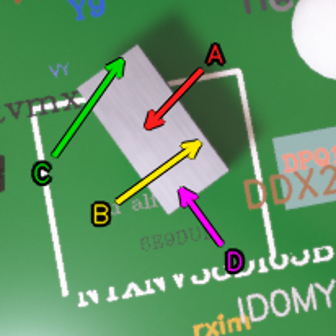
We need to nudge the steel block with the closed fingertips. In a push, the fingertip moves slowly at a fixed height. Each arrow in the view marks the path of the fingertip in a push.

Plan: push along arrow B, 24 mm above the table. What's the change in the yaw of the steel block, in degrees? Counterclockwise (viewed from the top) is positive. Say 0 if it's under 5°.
47
